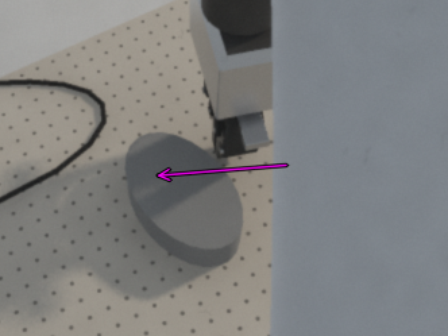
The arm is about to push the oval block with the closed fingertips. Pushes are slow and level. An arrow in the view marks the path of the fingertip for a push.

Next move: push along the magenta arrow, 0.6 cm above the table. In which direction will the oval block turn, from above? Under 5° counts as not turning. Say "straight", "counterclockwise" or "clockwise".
counterclockwise
